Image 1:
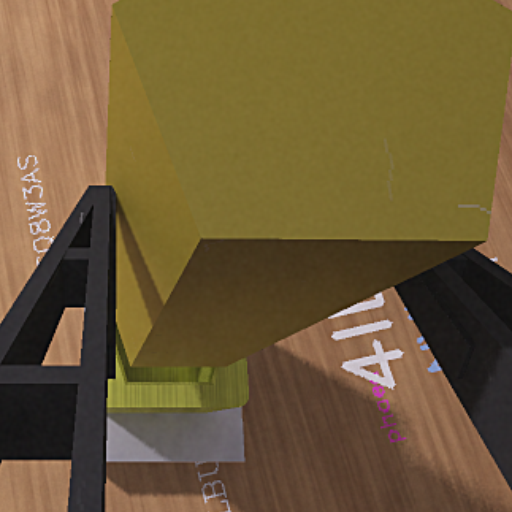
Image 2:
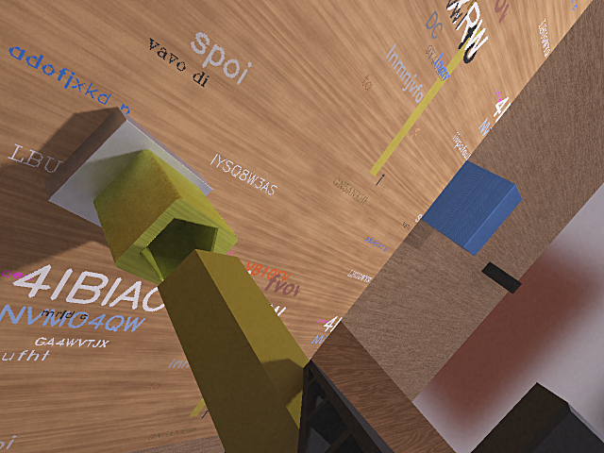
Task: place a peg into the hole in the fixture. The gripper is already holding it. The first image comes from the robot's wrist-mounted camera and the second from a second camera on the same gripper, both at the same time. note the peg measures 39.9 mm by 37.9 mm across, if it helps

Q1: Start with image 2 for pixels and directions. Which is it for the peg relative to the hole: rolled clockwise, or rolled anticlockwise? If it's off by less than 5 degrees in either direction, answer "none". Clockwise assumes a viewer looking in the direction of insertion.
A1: none
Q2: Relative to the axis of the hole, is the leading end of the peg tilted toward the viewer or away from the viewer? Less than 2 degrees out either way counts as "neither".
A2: neither
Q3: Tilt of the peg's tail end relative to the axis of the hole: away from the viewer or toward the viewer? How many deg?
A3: 0 degrees
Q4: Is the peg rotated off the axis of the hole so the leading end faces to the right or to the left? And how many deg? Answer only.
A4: Right, 1 degree
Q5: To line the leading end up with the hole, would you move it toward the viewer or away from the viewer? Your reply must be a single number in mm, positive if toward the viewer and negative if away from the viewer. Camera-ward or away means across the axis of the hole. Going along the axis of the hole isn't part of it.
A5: +1.6
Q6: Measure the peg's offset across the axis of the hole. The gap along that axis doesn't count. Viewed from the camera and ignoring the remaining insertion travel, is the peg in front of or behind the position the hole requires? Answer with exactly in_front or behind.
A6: behind
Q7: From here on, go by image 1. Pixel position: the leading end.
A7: (176, 302)
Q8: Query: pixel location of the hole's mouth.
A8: (168, 323)
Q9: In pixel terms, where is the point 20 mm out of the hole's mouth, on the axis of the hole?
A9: (175, 311)
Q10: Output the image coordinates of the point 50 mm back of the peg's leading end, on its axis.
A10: (208, 251)
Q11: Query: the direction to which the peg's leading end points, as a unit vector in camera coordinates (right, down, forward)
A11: [-0.03, 0.32, 0.95]
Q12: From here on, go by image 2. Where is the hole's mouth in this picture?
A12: (182, 250)
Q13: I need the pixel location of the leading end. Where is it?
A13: (201, 280)
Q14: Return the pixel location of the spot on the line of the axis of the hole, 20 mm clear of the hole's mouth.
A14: (195, 274)
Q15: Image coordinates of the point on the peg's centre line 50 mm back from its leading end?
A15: (244, 360)
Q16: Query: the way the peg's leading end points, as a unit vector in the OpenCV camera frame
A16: [-0.53, -0.55, 0.65]
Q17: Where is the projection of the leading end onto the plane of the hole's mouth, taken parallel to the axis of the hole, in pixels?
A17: (184, 252)
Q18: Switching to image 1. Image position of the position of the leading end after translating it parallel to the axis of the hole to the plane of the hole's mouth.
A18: (167, 318)
